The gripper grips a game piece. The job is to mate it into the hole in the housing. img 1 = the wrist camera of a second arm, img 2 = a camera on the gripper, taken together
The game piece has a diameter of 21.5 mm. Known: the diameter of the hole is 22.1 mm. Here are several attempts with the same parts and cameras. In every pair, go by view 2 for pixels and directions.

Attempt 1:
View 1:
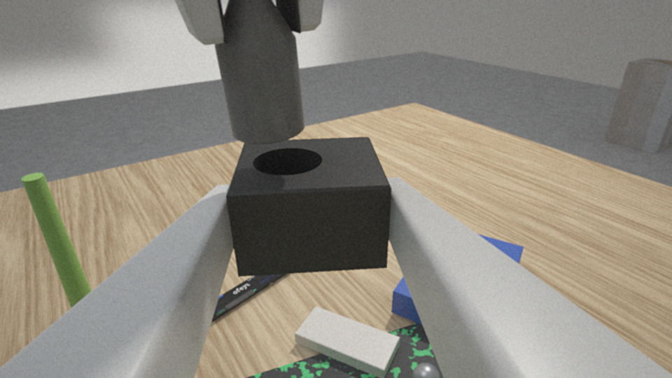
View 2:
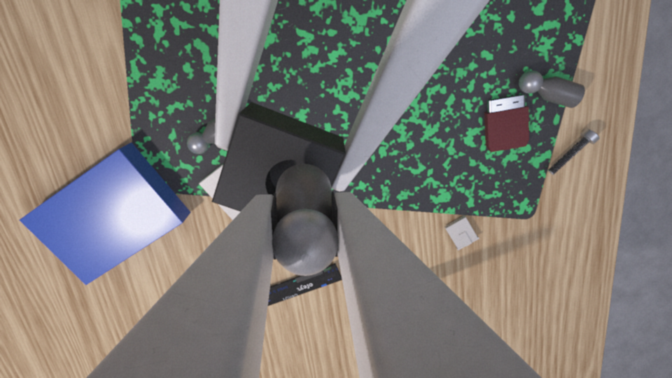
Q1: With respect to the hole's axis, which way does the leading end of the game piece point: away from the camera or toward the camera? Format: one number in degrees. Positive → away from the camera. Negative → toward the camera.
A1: 2
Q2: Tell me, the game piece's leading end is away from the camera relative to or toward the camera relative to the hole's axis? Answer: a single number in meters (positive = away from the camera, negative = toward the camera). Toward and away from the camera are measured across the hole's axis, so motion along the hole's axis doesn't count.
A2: -0.003
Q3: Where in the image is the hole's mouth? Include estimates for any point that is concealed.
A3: [291, 184]

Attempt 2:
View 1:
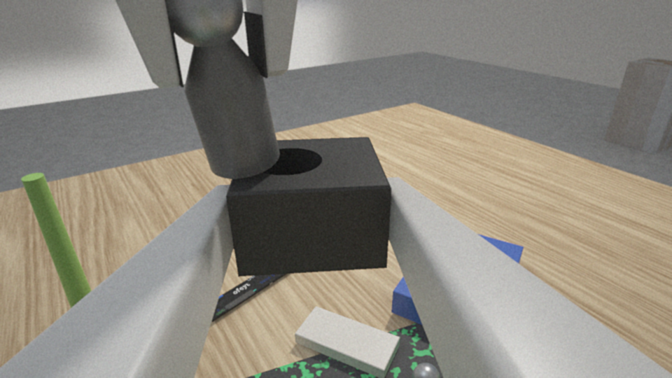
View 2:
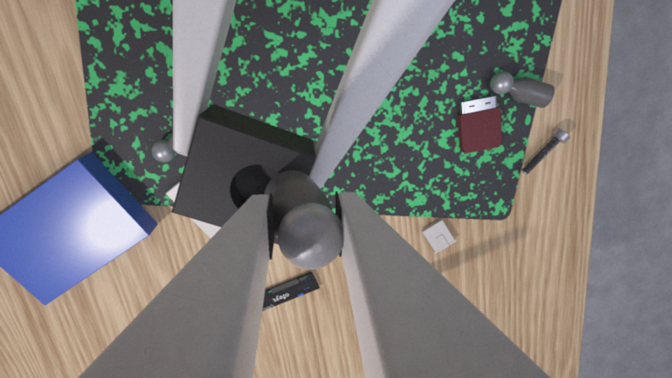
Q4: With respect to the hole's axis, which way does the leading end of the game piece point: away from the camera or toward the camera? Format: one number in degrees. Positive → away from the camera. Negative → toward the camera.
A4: 7
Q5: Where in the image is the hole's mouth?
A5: [258, 191]
